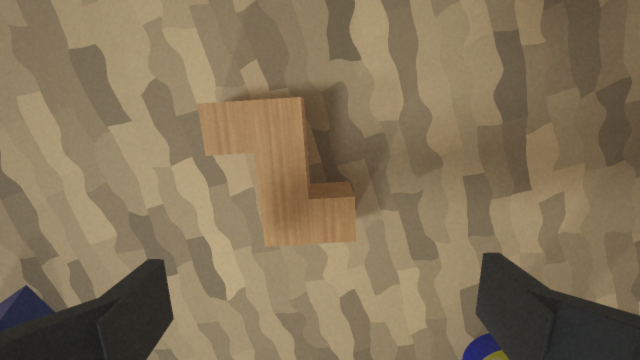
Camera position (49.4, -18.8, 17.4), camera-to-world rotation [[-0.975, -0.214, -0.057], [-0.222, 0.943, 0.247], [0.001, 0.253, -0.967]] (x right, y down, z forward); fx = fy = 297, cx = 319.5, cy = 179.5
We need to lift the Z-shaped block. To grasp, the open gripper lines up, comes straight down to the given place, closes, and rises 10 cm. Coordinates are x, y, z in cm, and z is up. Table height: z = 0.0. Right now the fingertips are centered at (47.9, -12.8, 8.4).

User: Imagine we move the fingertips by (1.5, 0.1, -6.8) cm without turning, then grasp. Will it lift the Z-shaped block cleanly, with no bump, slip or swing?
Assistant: Yes.

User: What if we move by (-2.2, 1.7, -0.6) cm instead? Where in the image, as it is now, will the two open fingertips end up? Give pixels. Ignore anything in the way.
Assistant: (228, 329) and (507, 324)

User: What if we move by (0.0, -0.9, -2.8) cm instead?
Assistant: (203, 231) and (452, 226)

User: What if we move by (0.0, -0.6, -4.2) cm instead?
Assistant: (213, 224) and (437, 220)

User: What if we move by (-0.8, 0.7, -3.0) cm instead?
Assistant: (218, 266) and (454, 261)

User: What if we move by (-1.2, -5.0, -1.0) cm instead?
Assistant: (233, 155) and (548, 149)

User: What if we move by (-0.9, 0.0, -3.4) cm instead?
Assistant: (224, 248) and (458, 243)

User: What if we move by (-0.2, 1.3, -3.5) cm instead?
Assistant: (207, 269) and (434, 265)
